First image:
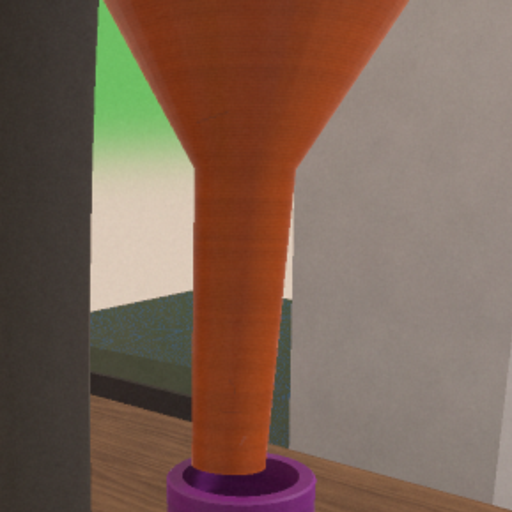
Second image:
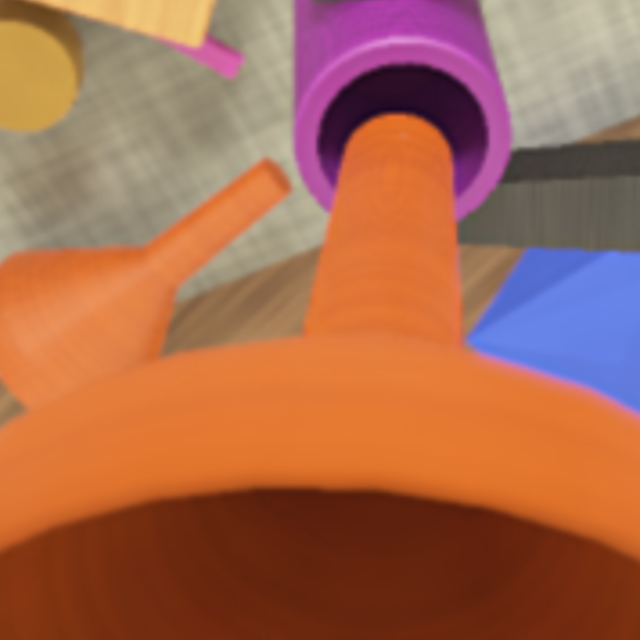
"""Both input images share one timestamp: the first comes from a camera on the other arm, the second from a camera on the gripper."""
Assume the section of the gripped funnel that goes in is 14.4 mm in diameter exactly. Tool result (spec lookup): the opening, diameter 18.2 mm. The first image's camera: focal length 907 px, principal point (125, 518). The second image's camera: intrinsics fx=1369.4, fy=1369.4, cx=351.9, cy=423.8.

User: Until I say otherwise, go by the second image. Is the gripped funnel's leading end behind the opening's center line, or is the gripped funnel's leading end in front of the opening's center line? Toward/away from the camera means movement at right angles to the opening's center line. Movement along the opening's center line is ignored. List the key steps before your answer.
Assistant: The second image: tip at (397, 166), opening at (402, 143)
The first image: tip at (228, 465), opening at (240, 474)
Let g be the gap along the axis, d the offset away from the second image's camera, and s the offset to the right in the second image
s ≈ -0.9 mm
In the second image it looks 2.2 mm out along the axis: 0.46 g + 0.89 d + 0.01 s = 2.2
In the first image it looks 1.5 mm out along the axis: 0.93 g - 0.05 d - 0.35 s = 1.5
Solving: g = 1.4 mm, d = 1.8 mm
Answer: Behind
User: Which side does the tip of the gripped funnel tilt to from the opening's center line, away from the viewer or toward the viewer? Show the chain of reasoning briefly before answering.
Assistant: Tip at (397, 166)
50 mm back along its center line: (373, 457)
If it were straight, that would be at (437, 478)
The difference has a component of 27.4 px toward the viewer
At about 9.9 px/mm, that's 27.4 / 9.9 = 2.8 mm
Its tail end leans asin(2.8 / 50) = 3° that way, so its tip points away from the viewer
Answer: Away
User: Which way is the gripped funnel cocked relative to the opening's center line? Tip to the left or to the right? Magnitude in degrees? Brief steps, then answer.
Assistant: Tip at (397, 166)
50 mm back along its center line: (373, 457)
If it were straight, that would be at (437, 478)
The difference has a component of 59.8 px to the left
At about 13.09 px/mm, that's 59.8 / 13.09 = 4.6 mm
Its tail end leans asin(4.6 / 50) = 5° that way, so its tip points to the right
Answer: 5° right
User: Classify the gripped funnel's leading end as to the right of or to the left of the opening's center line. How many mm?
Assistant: 0.9 mm left
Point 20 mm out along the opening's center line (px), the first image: (242, 348)
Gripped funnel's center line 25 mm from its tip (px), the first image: (237, 302)
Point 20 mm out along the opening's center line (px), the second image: (416, 243)
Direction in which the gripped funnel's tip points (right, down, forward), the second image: [0.06, -0.59, 0.80]
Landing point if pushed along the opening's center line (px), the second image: (396, 160)
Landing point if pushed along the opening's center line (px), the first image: (228, 473)
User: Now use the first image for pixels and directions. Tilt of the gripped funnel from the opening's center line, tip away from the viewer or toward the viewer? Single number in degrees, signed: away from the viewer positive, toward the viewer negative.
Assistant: -6
